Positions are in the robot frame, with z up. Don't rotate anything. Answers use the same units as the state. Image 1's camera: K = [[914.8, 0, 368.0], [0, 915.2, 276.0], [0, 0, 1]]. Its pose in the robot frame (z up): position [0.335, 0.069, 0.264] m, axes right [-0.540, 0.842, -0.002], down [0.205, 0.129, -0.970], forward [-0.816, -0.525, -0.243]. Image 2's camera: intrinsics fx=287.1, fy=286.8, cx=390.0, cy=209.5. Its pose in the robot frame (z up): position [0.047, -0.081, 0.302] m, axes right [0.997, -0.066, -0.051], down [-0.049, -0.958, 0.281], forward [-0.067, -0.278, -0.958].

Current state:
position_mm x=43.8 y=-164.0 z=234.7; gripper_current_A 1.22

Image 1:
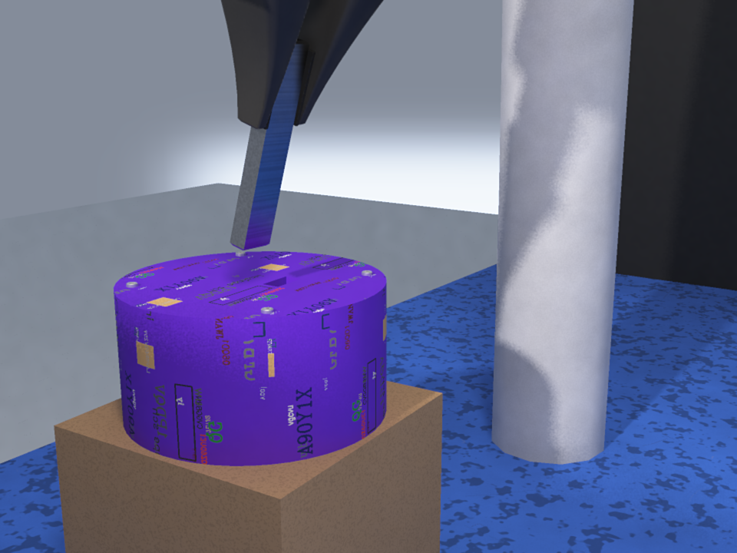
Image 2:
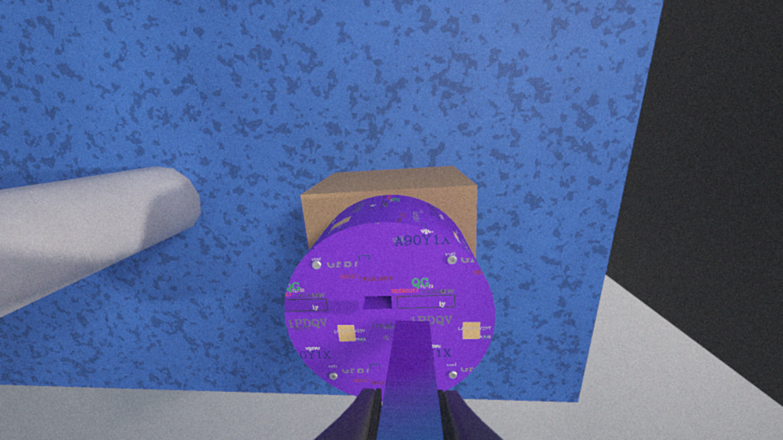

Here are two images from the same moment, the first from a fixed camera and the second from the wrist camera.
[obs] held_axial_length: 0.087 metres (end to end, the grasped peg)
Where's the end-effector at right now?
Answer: x=43.8 y=-164.0 z=234.7
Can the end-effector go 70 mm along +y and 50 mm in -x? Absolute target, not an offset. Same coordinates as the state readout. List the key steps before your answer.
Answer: Now at x=43.8 y=-164.0 z=234.7
Move by x=-50.0 y=70.0 z=0.0
x: 43.8 - 50.0 = -6.2
y: -164.0 + 70.0 = -94.0
z: 234.7 + 0.0 = 234.7
Answer: x=-6.2 y=-94.0 z=234.7
